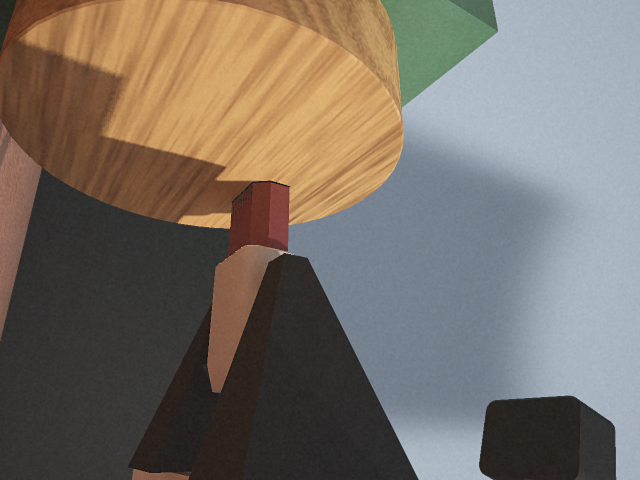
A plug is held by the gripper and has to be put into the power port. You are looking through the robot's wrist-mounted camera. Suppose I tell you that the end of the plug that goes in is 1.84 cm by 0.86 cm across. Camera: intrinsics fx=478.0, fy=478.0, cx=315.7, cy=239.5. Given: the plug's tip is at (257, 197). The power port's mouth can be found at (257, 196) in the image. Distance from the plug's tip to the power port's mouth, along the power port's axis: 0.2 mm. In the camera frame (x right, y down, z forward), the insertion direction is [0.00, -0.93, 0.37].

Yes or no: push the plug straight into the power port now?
Yes. It's lined up and straight, so push it straight in.
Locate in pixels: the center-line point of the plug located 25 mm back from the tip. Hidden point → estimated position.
(252, 290)
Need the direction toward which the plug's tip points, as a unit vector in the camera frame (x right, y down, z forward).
[0.00, -0.93, 0.38]
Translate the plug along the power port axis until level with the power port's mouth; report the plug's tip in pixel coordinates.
(257, 196)
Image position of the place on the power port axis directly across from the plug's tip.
(257, 197)
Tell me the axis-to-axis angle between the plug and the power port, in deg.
0.2°
